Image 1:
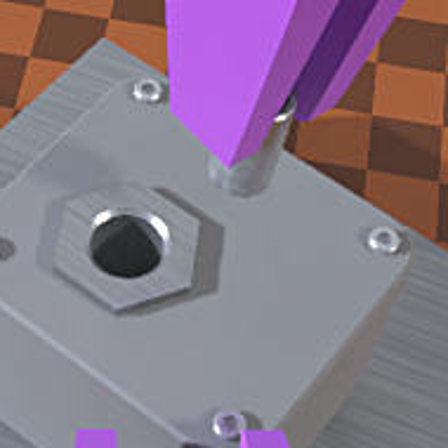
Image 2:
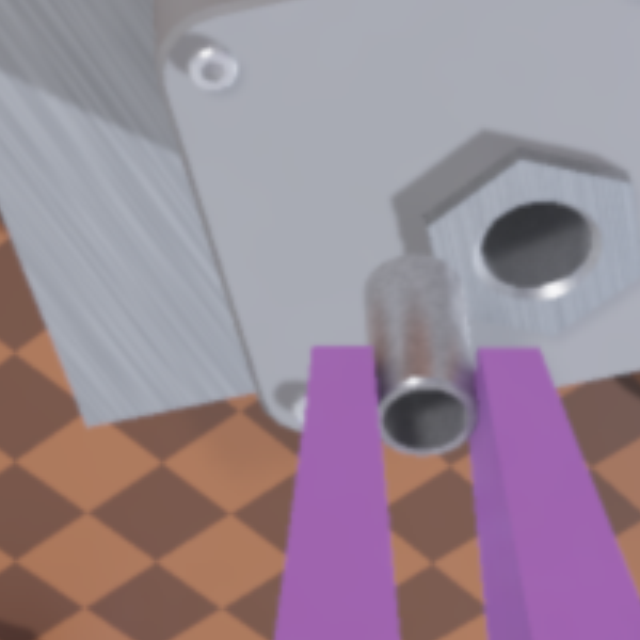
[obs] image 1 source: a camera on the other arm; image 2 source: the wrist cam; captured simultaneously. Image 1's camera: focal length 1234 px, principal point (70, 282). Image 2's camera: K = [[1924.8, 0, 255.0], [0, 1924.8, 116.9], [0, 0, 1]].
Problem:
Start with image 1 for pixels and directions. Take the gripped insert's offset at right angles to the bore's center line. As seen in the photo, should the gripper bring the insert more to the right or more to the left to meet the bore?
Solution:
It should bring it more to the left.
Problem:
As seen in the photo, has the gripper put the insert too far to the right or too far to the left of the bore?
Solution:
It has put it too far to the right.
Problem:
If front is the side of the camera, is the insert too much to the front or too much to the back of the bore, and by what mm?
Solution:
Too much to the back, 6 mm.
